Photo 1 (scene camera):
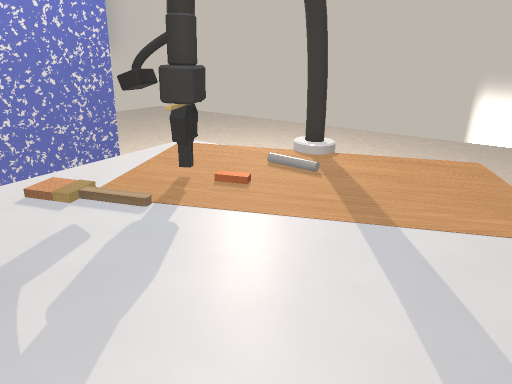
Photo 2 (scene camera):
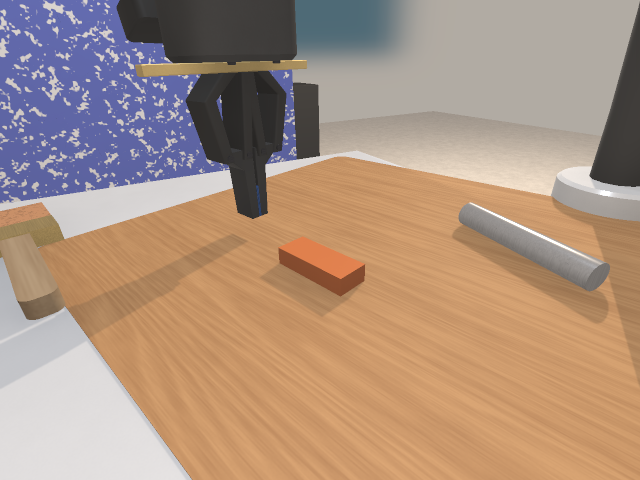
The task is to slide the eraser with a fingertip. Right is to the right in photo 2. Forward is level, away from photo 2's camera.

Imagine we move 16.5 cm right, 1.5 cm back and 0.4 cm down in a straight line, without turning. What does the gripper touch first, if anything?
The solid steel rod
